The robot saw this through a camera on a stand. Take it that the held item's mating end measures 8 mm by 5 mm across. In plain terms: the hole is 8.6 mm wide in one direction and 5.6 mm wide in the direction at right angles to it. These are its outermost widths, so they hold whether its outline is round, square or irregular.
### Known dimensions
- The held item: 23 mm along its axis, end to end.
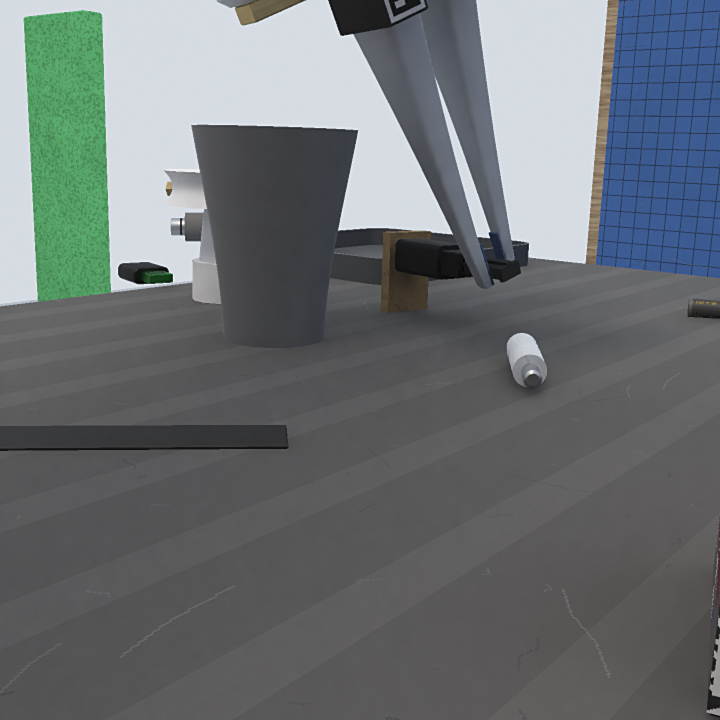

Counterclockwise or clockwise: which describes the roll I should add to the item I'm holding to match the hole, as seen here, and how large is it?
Clockwise, 19°.
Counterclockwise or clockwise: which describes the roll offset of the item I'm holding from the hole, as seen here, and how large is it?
Counterclockwise, 19°.
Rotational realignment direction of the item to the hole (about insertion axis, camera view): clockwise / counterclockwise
clockwise
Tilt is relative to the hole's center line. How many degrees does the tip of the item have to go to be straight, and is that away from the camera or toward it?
3°, toward the camera
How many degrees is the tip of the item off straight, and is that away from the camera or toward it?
3°, away from the camera
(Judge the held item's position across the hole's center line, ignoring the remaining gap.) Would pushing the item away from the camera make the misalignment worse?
No
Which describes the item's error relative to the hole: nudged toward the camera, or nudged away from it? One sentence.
It's nudged toward the camera.
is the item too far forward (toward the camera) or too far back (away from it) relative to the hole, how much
too far forward, 1.7 mm
